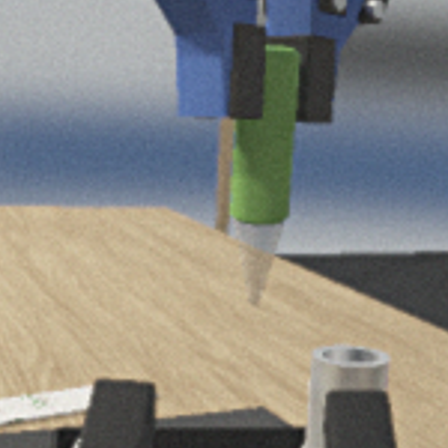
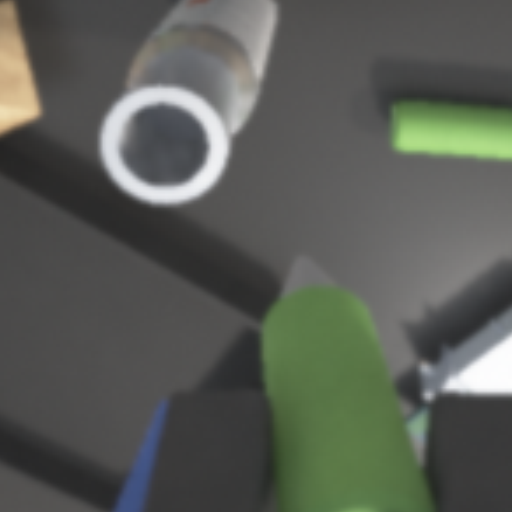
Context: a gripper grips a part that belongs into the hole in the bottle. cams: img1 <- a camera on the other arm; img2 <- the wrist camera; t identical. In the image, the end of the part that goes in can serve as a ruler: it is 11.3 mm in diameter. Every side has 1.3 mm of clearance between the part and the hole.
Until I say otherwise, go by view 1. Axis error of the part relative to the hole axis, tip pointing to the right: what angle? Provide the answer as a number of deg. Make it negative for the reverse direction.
-1
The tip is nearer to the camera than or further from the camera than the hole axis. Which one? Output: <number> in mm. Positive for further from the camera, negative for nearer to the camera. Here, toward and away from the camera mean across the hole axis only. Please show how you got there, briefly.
View 1: tip at (253, 304), hole at (351, 355)
View 2: tip at (303, 262), hole at (163, 146)
Let g be the gap along the axis, d the offset away from view 1's camera, and s the offset to the right in view 1
s ≈ -23.2 mm
In view 1 it looks 10.0 mm out along the axis: 0.97 g + 0.26 d + 0.01 s = 10.0
In view 2 it looks 6.7 mm out along the axis: 0.4 g + 0.85 d - 0.34 s = 6.7
Solving: g = 12.5 mm, d = -7.3 mm
=> -7.3
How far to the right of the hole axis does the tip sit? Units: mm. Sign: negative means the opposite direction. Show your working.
Tip at (253, 304), hole at (351, 355)
Gap along the axis ≈ 12.7 mm
Pushed straight in, it lands at (251, 357)
Its miss has a component of 99.6 px to the left
Scale that way ≈ 4.29 px/mm
Offset = 99.6 / 4.29 = 23.2 mm
=> -23.2
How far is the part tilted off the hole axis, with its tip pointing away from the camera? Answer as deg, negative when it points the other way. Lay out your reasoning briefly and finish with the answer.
If it were straight, the part would be seen about 78° from end-on
It's seen about 69° from end-on
Its tail end leans 78 - 69 = 9° nearer to the camera, so its tip points further from the camera
=> 9
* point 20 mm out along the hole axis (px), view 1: (357, 272)
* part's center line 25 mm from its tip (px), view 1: (260, 197)
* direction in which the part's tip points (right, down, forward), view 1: [-0.05, 0.96, 0.26]
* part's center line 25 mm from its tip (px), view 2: (321, 351)
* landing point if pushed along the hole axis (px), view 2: (304, 221)
